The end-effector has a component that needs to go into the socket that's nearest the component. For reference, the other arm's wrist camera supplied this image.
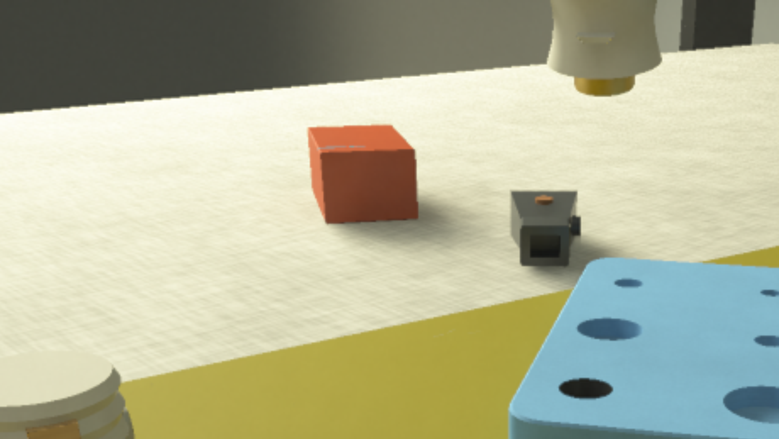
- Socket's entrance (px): (585,388)
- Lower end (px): (604,86)
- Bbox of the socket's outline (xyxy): [558, 378, 613, 399]
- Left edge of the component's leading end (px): (575,87)
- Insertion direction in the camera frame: [-0.01, 0.90, 0.44]
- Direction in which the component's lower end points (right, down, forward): [0.04, 0.79, 0.61]
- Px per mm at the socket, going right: 4.2
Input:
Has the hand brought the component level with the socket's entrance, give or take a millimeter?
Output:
No
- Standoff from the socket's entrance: 68 mm
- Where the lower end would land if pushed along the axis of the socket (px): (593,390)
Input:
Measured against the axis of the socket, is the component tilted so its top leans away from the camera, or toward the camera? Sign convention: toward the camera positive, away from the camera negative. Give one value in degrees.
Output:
11
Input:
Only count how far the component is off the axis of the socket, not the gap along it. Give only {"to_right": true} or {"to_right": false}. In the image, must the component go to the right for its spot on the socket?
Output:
{"to_right": false}
